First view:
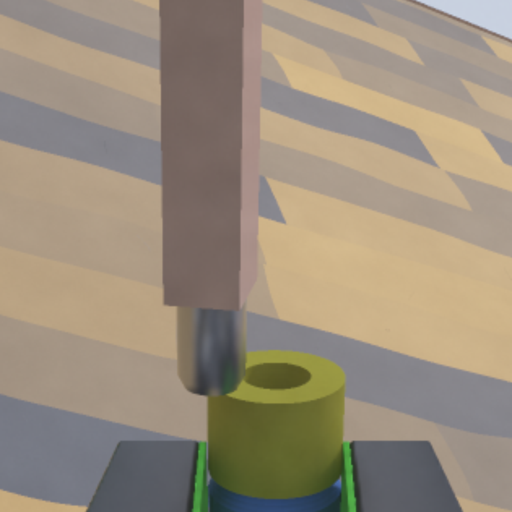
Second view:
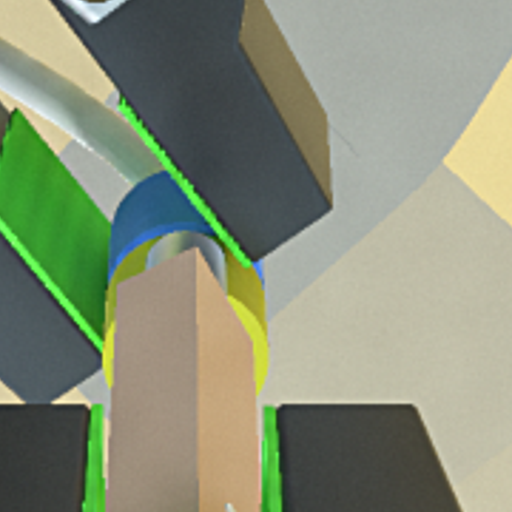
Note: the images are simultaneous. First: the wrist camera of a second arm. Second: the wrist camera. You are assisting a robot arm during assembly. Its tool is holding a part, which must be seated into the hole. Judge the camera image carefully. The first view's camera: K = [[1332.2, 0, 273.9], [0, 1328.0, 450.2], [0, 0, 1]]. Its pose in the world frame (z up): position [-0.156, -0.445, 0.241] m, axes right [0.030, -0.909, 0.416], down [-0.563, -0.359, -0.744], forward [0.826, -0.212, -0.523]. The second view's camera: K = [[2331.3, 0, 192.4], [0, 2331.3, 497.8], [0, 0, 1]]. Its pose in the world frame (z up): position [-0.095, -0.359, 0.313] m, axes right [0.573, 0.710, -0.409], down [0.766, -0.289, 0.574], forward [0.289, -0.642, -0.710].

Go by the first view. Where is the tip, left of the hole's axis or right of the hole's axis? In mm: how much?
Left, 6 mm
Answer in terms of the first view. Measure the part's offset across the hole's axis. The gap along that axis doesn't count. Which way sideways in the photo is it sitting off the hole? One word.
left
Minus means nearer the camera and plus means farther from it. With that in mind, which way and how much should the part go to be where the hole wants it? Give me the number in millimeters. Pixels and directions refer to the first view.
+7 mm
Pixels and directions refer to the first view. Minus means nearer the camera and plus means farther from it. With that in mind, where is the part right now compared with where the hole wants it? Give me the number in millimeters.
-7 mm
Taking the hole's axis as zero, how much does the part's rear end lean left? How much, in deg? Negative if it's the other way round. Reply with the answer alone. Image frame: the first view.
-1
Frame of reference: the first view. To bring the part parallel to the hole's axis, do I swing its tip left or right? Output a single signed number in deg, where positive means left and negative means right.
-1
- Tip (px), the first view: (211, 385)
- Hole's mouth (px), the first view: (276, 375)
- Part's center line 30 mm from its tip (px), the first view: (212, 18)
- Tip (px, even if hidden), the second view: (185, 260)
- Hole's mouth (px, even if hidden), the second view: (185, 359)
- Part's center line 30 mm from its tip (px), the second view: (185, 476)
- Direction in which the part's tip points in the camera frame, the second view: [0.00, -0.53, 0.85]
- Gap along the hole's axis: 2 mm
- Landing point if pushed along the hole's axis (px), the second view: (185, 247)
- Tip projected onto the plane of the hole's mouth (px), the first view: (211, 408)
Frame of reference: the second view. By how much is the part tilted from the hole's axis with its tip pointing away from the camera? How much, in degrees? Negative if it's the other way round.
-1
